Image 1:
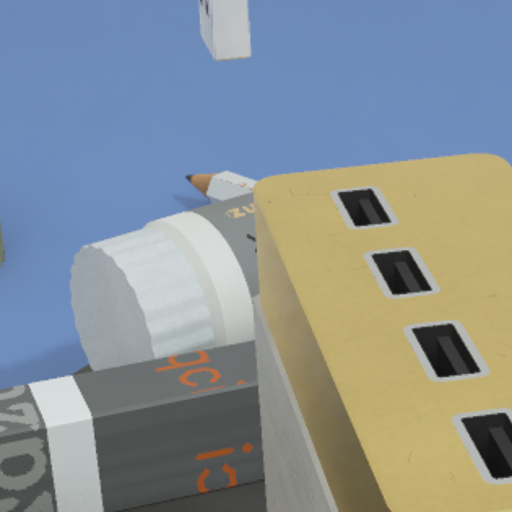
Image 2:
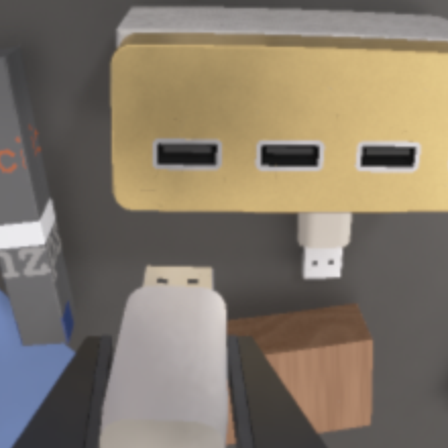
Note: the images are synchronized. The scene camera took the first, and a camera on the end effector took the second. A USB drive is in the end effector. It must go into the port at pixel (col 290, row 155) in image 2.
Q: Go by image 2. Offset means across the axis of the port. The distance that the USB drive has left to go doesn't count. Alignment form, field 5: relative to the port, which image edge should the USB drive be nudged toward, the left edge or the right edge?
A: Right edge
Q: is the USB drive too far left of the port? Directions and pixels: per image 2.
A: yes
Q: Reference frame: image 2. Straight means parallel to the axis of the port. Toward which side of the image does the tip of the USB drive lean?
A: Right
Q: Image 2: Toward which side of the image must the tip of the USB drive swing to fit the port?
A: Left
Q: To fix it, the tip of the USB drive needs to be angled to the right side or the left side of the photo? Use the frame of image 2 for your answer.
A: It needs to be angled to the left side.
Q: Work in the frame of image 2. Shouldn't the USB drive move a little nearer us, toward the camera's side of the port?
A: Yes
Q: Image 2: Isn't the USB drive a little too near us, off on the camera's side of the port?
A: No
